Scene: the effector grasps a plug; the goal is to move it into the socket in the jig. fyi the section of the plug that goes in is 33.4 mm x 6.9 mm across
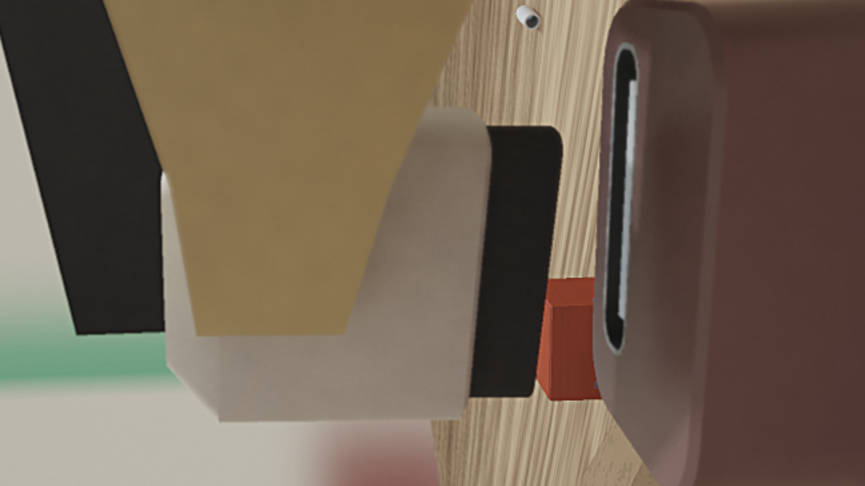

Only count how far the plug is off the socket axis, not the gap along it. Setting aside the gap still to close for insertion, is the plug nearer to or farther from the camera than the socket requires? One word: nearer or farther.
farther

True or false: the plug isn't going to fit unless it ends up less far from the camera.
True

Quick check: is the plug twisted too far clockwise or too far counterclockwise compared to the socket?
clockwise

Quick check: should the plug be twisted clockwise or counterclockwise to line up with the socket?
counterclockwise

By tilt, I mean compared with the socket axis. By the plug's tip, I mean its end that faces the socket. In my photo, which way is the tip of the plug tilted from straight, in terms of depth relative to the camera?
Away from the camera

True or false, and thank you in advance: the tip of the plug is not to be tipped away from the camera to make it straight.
True

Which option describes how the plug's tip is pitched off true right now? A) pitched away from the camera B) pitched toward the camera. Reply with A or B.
A

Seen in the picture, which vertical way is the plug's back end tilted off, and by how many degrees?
Up, 2°

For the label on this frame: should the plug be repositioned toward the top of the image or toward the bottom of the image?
Top

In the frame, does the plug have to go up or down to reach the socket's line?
It has to go up in the frame.

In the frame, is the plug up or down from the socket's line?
It's down from the line in the frame.
